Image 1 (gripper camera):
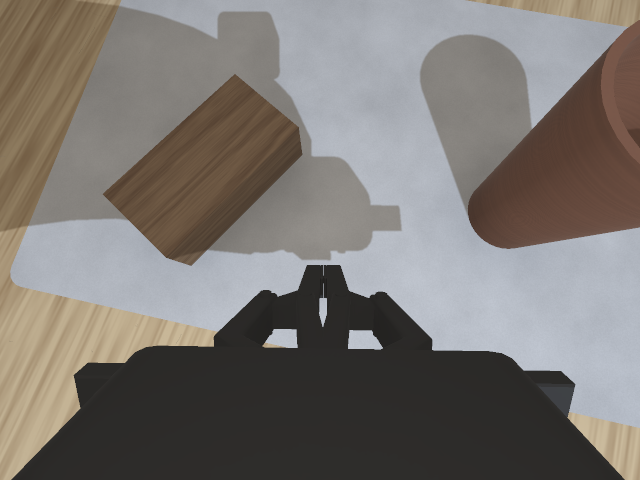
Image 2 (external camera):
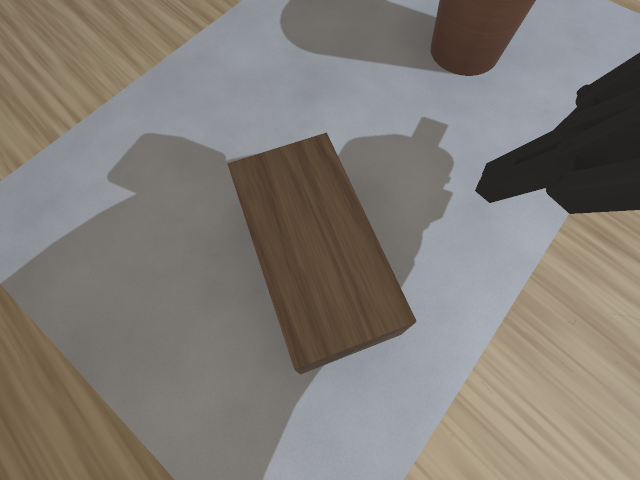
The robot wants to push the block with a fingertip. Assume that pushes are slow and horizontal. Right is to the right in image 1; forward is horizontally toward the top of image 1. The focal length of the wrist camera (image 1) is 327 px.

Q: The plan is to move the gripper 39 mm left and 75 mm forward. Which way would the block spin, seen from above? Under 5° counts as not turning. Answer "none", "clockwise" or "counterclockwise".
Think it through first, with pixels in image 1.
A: The push goes from [323, 274] to [252, 138].
In image 1, it goes mostly up.
The center of mass is at [212, 172]. Projected to the push's height, it's at [207, 166].
The push's line passes right of the center of mass.
Pushing up, right of the center of mass, turns it counterclockwise.
Answer: counterclockwise
